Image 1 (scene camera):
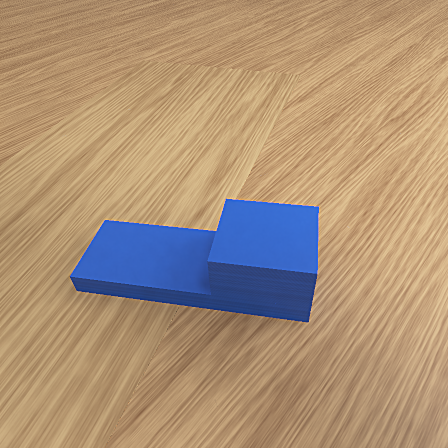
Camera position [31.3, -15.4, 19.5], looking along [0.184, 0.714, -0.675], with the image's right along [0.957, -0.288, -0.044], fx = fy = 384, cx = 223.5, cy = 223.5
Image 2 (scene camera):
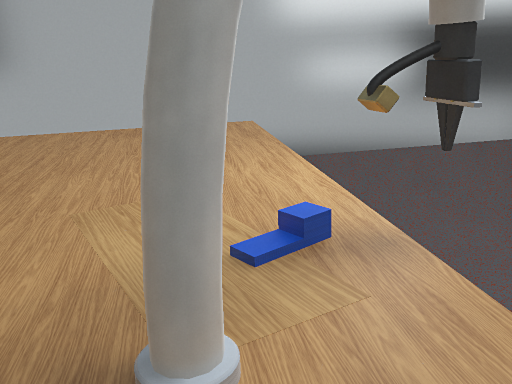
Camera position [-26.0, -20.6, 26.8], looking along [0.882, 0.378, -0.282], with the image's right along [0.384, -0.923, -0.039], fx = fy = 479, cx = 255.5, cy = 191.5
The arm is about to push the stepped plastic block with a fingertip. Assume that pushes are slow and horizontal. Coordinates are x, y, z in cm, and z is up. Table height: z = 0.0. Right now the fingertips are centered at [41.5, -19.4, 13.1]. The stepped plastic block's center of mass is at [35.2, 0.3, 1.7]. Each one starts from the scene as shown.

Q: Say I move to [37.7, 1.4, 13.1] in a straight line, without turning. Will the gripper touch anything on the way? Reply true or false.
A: false

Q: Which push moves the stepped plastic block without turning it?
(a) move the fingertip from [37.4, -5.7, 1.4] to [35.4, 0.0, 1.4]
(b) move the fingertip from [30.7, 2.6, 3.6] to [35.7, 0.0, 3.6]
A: (b)

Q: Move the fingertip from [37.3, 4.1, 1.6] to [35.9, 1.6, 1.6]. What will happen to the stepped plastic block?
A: It slides along with almost no turn.

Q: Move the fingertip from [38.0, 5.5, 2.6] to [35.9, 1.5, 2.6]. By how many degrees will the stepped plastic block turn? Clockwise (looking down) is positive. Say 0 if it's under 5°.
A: 0

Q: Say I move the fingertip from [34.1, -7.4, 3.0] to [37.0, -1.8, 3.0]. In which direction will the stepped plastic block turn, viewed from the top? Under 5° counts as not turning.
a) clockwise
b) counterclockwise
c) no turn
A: b

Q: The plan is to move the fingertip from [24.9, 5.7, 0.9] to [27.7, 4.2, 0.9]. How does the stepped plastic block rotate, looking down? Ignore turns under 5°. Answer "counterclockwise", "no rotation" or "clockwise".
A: no rotation

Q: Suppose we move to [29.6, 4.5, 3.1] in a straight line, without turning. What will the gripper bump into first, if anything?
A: Nothing

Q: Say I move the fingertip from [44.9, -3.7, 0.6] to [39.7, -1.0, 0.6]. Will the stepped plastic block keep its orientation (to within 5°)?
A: Yes

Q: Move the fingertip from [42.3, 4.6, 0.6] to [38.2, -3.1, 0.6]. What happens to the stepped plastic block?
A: It slides, and turns clockwise by about 35° (seen from above).

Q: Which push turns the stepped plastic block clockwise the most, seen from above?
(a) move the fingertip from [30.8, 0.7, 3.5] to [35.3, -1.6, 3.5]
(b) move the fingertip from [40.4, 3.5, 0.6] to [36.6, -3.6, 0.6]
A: (b)
